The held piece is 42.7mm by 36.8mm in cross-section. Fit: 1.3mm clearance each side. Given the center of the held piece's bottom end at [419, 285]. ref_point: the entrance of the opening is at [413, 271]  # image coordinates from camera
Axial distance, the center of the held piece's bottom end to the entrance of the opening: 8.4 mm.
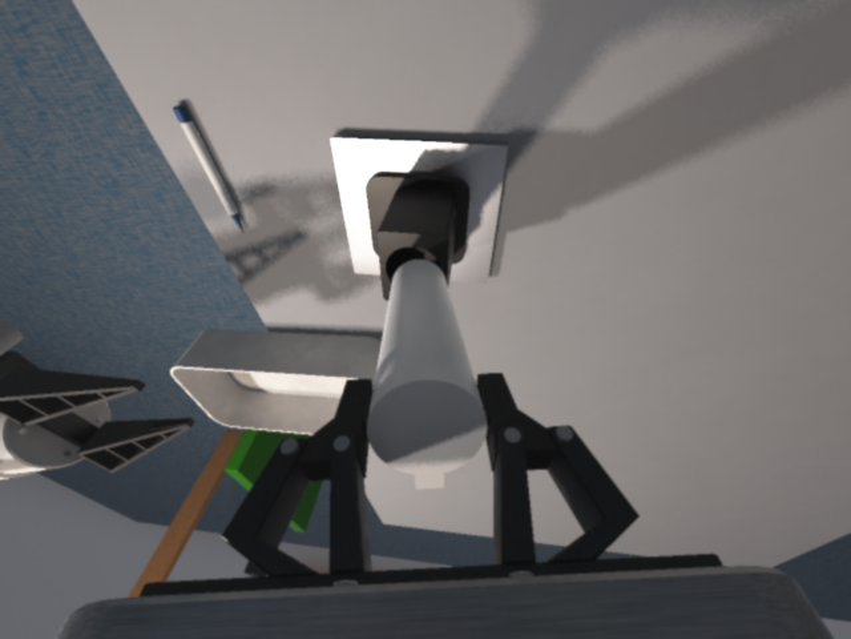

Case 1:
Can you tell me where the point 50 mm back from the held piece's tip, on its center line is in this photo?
[420, 314]

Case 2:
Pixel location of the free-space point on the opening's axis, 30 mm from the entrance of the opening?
[405, 299]

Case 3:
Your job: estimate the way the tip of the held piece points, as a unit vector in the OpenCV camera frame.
[-0.03, -0.40, 0.92]

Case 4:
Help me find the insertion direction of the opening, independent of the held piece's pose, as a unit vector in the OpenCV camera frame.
[0.14, -0.69, 0.71]

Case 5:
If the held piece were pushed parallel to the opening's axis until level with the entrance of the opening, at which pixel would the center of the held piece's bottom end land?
[420, 278]

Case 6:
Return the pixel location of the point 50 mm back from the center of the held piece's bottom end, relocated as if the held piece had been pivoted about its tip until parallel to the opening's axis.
[406, 339]

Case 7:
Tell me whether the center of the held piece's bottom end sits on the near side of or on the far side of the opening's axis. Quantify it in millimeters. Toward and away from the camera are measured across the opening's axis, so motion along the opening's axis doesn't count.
Far side, 4.3 mm

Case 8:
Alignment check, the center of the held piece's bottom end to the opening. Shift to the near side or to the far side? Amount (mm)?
Near side, 4.3 mm

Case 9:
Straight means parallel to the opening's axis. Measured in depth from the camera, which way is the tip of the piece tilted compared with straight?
Away from the camera

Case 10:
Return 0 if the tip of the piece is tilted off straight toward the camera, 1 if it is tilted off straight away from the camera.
1

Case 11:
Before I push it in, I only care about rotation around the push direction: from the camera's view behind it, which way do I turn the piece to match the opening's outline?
Clockwise

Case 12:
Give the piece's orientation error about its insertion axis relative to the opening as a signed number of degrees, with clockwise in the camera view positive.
-3°
